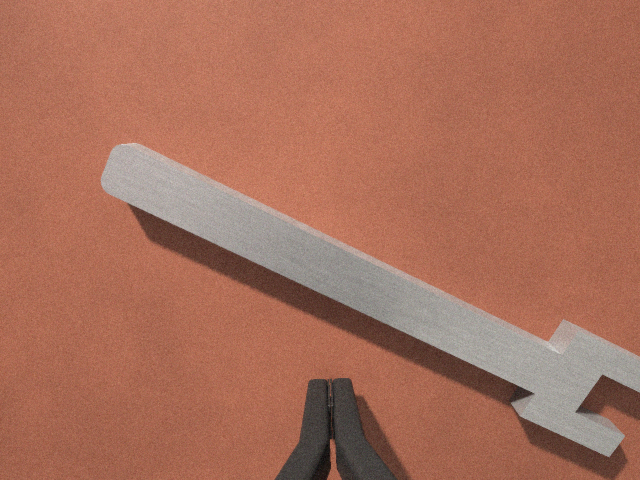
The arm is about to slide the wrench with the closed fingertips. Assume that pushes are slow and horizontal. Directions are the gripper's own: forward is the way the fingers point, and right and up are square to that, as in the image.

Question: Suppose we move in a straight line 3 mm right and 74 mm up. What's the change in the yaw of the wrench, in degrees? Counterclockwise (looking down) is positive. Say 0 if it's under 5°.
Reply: -23

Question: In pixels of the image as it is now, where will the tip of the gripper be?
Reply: (330, 174)

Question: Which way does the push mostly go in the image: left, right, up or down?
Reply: up

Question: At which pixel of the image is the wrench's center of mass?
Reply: (413, 306)

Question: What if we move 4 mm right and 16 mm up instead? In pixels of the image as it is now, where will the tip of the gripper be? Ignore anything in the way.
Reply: (341, 351)

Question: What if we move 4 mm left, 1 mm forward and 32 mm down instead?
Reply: (323, 471)

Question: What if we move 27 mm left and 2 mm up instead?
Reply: (250, 391)
